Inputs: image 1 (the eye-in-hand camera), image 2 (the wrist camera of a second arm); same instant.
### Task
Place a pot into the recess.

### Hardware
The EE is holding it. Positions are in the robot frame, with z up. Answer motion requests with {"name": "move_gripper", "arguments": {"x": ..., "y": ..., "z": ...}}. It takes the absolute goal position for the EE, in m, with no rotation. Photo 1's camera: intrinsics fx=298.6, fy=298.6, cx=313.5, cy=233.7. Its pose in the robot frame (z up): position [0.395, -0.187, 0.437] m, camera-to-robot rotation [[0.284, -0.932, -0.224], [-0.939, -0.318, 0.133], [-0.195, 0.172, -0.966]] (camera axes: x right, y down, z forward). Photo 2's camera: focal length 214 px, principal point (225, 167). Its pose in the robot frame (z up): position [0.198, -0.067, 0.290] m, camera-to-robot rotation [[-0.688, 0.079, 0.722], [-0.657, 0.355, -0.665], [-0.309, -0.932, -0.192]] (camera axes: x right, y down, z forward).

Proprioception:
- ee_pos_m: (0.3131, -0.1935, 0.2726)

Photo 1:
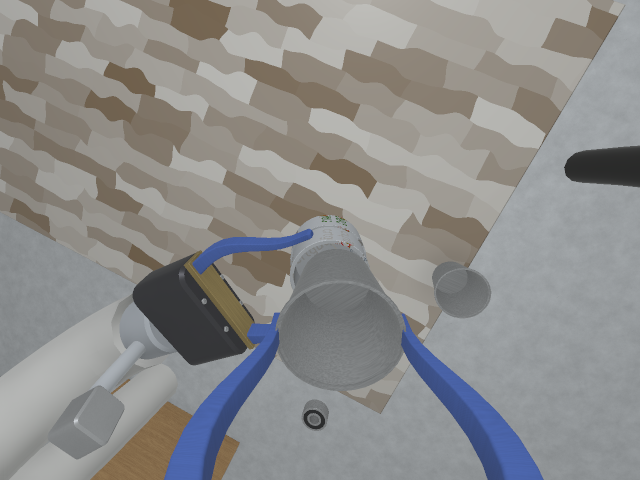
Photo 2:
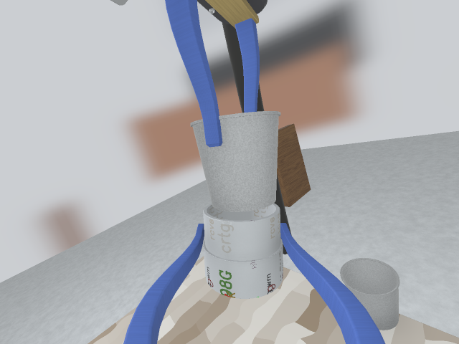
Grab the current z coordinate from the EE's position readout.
0.2726 m
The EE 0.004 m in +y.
{"name": "move_gripper", "arguments": {"x": 0.3131, "y": -0.1895, "z": 0.2726}}
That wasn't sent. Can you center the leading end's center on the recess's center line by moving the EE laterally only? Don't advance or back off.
{"name": "move_gripper", "arguments": {"x": 0.3126, "y": -0.1895, "z": 0.2736}}
